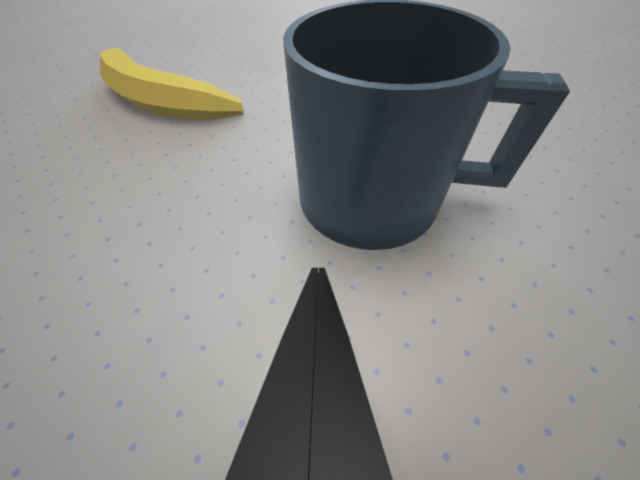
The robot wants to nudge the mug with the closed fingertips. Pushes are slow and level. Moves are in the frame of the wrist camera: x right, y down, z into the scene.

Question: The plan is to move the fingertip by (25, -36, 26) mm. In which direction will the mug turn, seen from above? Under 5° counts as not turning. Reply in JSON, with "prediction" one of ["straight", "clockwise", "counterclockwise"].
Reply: {"prediction": "straight"}

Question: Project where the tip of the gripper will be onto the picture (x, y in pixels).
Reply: (364, 208)

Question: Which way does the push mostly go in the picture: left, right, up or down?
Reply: up

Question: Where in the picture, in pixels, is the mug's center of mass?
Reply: (387, 145)

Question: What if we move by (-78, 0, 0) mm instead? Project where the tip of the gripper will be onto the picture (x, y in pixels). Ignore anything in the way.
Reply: (148, 280)

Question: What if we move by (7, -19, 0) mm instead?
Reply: (333, 238)

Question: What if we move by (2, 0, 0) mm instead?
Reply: (324, 280)

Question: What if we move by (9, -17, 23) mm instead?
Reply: (335, 241)
